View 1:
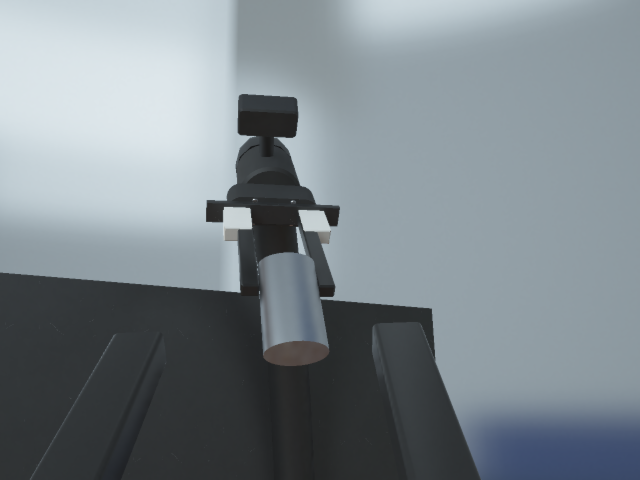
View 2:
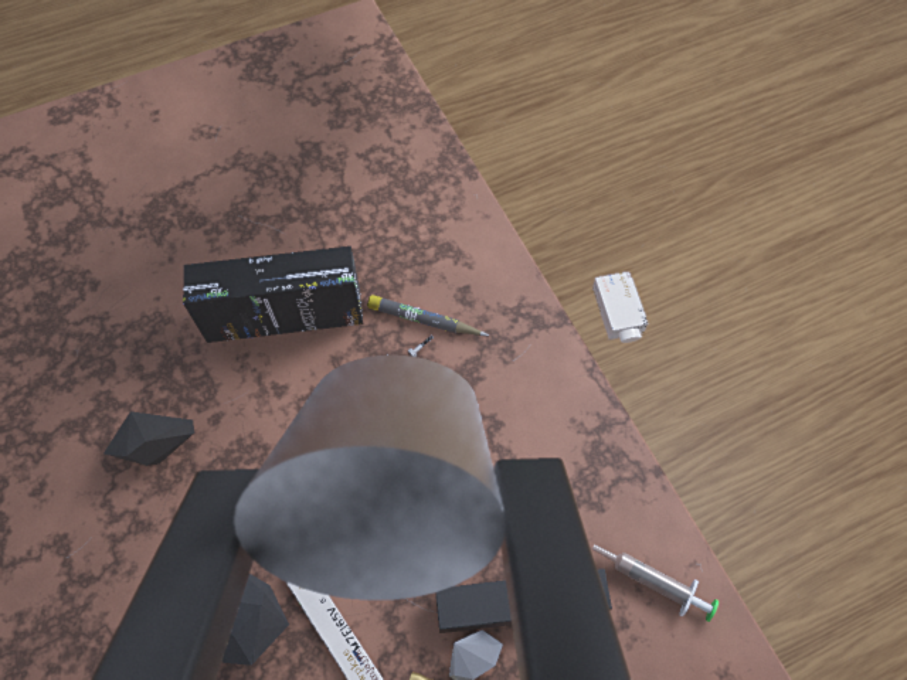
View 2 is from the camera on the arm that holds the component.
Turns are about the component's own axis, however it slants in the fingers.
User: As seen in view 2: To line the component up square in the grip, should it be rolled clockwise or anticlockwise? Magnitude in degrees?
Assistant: anticlockwise, 4°

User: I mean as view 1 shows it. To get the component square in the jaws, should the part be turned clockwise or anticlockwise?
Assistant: clockwise

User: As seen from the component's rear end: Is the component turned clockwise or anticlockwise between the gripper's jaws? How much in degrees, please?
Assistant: clockwise, 4°

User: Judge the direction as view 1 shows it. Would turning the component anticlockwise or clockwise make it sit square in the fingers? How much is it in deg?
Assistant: clockwise, 4°

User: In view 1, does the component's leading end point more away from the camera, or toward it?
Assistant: toward
